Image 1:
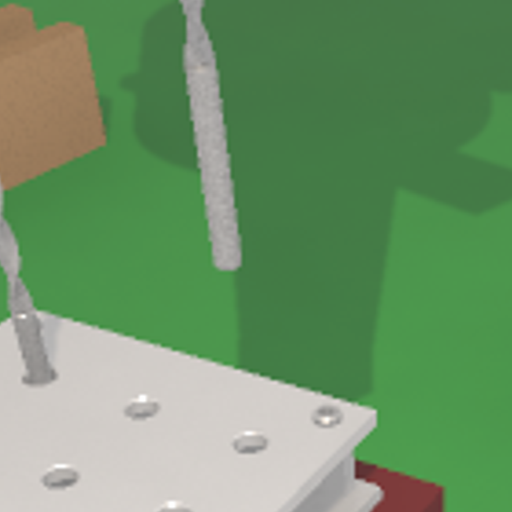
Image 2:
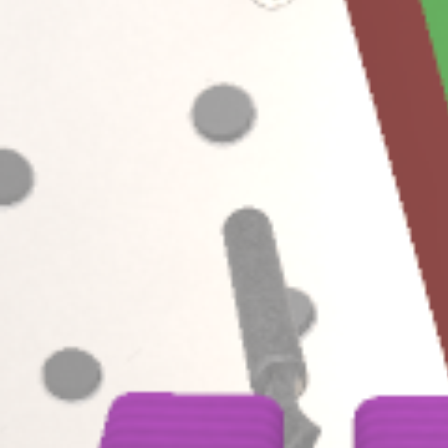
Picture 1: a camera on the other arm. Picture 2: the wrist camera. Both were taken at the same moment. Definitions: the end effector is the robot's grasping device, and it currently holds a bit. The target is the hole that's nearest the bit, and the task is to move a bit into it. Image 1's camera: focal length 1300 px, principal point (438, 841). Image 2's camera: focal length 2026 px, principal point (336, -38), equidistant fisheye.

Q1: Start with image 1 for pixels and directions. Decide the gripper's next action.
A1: It's lined up and straight, so slide it straight in.
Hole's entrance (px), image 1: (250, 442)
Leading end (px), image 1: (228, 265)
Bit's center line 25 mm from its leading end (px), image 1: (199, 60)
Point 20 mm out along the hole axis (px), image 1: (232, 315)
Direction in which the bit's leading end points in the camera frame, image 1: [0.01, 0.63, 0.78]
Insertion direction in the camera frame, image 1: [0.01, 0.63, 0.77]
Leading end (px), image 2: (247, 228)
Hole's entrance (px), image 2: (223, 115)
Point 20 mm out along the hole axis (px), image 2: (240, 201)
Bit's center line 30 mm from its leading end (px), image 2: (288, 422)
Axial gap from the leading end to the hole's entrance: 26.8 mm
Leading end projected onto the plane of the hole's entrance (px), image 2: (222, 108)
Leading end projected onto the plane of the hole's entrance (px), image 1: (253, 440)
